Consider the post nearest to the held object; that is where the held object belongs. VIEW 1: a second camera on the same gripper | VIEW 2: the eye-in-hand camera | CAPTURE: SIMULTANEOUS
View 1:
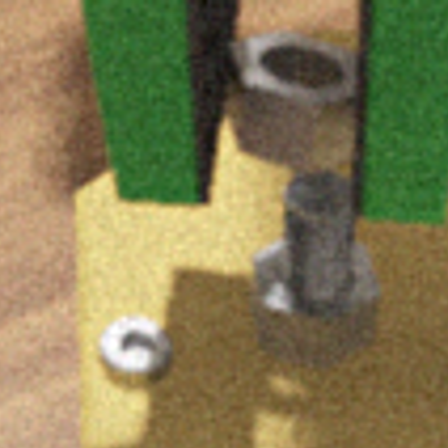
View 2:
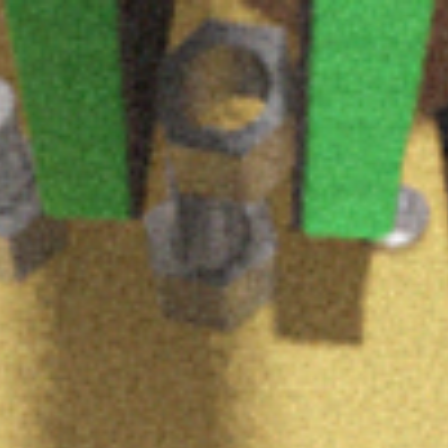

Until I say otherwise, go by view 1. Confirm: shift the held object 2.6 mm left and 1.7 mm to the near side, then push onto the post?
Not yet. That move goes the wrong way. Swing the held object's rear end 5 deg left and 9 deg to the near side, pivoting on its bottom. Move the held object 2.6 mm right and 1.7 mm to the near side. Then push it straight on.
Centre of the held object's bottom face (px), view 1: [291, 139]
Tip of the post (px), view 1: [321, 192]
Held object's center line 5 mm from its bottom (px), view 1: [301, 67]
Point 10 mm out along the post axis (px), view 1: [331, 61]
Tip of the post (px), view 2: [204, 154]
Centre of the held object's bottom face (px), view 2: [235, 139]
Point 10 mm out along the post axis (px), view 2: [193, 31]
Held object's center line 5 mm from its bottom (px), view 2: [224, 88]
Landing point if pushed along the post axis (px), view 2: [237, 173]
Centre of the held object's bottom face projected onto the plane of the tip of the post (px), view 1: [289, 175]
